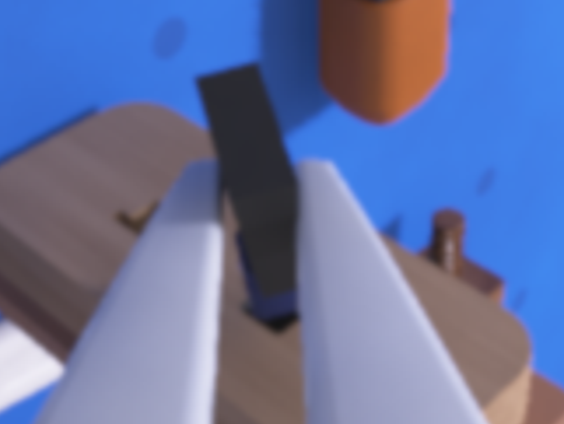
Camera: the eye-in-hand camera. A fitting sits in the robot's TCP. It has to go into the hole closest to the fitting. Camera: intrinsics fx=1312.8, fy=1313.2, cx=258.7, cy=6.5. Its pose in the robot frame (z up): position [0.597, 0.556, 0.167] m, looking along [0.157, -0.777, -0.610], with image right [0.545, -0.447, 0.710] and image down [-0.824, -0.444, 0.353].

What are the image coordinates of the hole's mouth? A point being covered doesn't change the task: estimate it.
(277, 306)
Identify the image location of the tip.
(275, 292)
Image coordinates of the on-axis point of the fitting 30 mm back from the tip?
(244, 133)
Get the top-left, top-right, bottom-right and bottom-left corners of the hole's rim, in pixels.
(235, 307), (276, 277), (319, 305), (278, 337)
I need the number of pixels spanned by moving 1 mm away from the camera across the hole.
5.5
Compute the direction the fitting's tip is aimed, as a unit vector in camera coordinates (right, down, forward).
[0.13, 0.74, 0.66]
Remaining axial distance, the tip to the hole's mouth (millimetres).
2.5 mm
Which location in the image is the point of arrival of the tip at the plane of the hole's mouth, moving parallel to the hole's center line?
(276, 306)
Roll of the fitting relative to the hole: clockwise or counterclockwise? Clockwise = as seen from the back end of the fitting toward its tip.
Clockwise
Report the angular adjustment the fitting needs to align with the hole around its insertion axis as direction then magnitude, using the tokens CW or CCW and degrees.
CCW 33
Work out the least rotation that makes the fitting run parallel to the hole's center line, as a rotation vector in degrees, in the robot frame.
[-2, 2, -12]
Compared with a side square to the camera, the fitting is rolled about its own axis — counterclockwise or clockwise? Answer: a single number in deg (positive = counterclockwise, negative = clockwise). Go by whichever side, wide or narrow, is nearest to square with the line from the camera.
5
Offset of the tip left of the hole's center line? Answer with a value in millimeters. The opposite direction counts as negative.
0.2
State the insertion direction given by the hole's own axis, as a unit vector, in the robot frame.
[-0.61, -0.79, 0.00]
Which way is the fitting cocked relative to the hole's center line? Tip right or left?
Right
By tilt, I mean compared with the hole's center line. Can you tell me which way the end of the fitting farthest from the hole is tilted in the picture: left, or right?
Left
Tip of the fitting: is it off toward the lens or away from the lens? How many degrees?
Away from the lens, 10°
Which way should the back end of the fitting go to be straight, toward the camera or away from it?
Away from the camera, by 10°.
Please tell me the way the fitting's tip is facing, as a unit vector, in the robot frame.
[-0.44, -0.90, -0.05]
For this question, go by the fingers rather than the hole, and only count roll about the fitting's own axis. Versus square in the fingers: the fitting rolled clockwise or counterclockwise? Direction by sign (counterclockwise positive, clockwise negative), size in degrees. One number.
13
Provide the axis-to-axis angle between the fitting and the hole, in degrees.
12 degrees
